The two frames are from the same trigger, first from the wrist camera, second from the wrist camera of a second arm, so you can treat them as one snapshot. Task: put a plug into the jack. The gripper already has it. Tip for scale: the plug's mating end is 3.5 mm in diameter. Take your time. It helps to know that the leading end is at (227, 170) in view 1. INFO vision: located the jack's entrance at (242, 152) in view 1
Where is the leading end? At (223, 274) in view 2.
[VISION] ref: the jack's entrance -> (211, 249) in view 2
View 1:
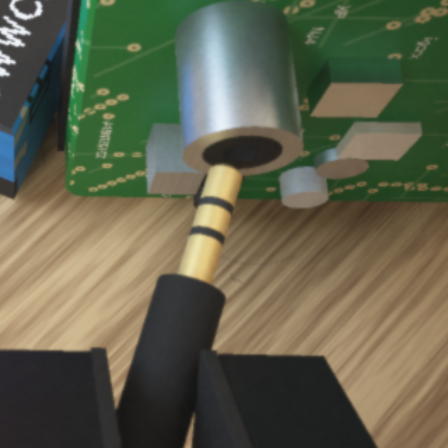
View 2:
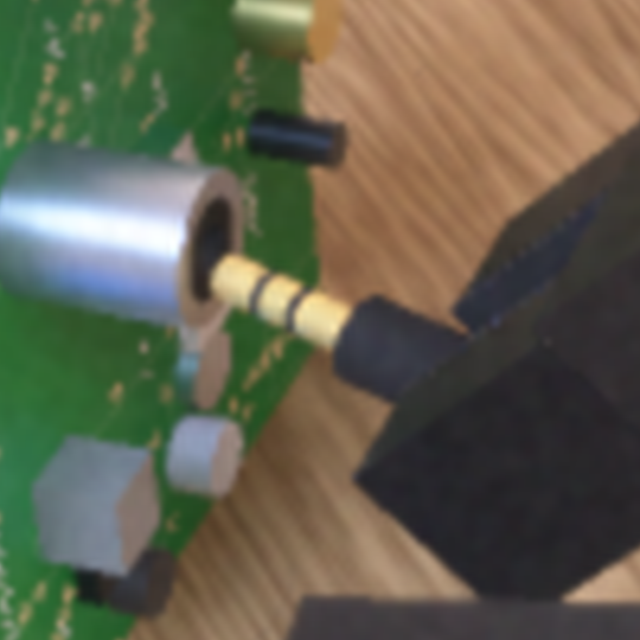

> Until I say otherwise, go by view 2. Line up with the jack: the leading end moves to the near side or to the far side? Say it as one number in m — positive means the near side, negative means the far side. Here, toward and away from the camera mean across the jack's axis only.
-0.0005

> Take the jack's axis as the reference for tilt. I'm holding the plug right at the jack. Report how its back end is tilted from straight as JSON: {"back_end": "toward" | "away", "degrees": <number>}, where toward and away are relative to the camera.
{"back_end": "toward", "degrees": 15.2}

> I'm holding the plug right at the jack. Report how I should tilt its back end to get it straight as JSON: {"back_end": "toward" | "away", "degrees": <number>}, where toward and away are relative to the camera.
{"back_end": "away", "degrees": 15.2}

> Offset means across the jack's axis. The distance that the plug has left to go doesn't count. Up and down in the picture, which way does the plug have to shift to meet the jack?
Up

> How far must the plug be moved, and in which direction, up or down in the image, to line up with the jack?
1.7 mm up

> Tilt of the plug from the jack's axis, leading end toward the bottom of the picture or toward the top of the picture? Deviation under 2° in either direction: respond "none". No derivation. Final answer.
up

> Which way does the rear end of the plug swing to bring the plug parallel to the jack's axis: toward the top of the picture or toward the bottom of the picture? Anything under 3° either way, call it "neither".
up
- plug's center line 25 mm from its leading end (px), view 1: (160, 393)
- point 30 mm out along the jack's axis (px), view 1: (269, 446)
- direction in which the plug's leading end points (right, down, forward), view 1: [0.35, -0.86, 0.38]
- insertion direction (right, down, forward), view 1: [0.02, -0.92, 0.40]
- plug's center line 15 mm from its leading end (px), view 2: (373, 344)
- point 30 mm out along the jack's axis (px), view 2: (584, 315)
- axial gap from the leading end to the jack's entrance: 0.0016 m
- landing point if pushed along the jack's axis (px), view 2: (204, 271)
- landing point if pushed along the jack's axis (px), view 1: (225, 156)
